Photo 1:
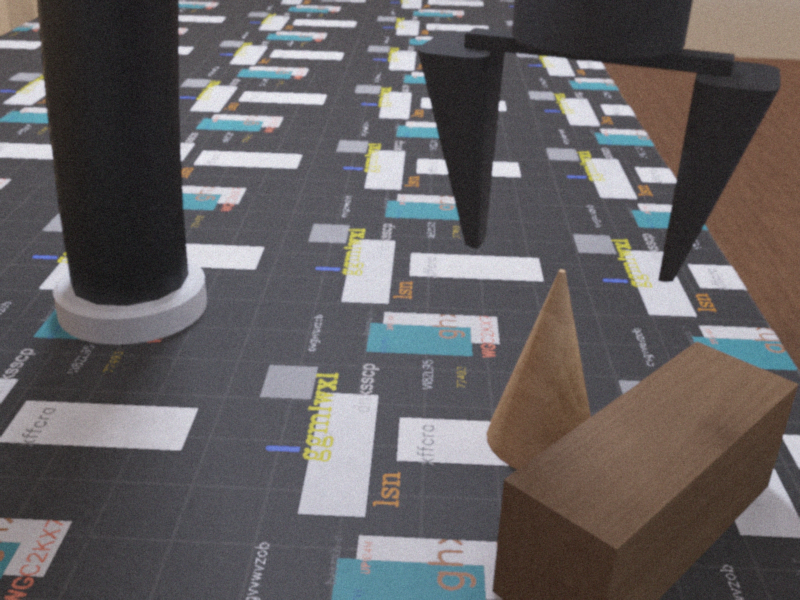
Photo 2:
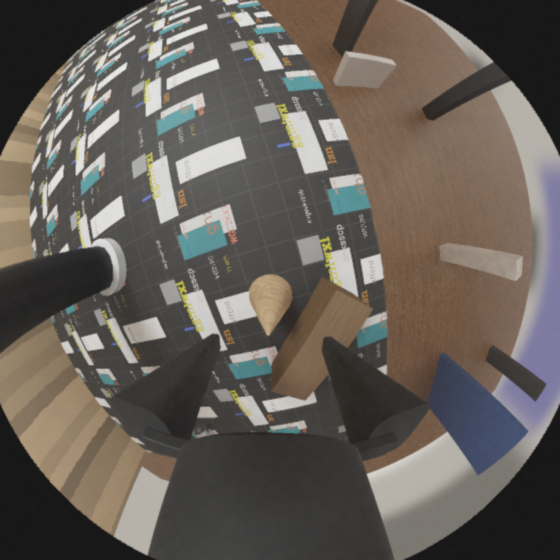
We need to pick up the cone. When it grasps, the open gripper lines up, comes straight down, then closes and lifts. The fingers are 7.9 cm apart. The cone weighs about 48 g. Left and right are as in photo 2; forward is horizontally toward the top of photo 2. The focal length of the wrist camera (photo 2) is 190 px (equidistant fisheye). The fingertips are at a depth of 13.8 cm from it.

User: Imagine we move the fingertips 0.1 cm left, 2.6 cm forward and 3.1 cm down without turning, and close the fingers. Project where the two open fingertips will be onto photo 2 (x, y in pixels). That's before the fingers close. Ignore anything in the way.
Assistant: (225, 297) and (315, 299)

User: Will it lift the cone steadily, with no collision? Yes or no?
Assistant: No
